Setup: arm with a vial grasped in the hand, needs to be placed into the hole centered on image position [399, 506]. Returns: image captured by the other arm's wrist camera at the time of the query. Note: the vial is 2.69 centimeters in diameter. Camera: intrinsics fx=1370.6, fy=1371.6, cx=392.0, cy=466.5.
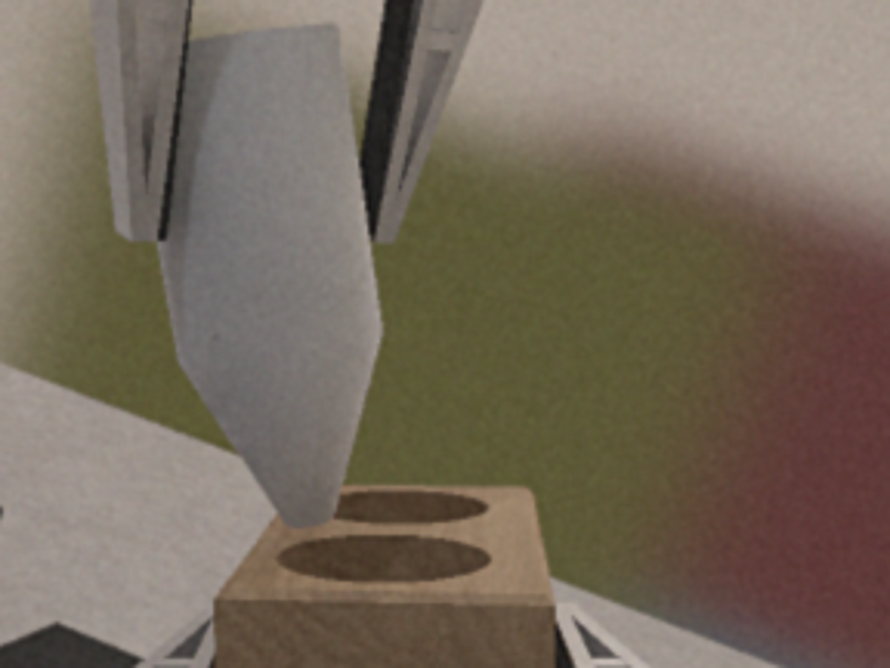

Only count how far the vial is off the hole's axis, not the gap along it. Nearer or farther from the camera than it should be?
nearer
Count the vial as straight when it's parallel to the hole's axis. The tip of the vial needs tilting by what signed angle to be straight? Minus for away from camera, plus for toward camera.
+5°
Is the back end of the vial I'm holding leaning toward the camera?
Yes.
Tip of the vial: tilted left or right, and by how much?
Right by 8°
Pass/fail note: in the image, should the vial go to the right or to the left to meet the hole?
To the right
